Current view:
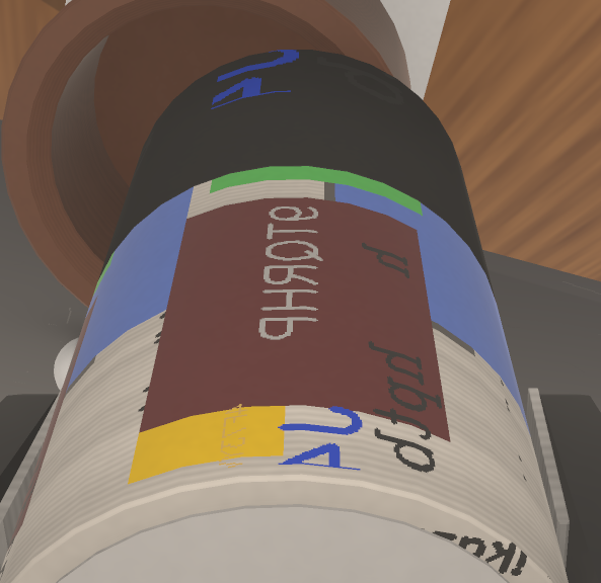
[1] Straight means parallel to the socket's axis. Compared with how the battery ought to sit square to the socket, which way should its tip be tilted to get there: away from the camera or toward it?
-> Away from the camera
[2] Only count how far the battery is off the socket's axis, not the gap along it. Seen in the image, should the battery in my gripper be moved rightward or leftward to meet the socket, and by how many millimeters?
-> Leftward, 9.7 mm
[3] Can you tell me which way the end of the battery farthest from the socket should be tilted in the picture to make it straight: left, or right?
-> Left
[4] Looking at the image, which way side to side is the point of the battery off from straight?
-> Left
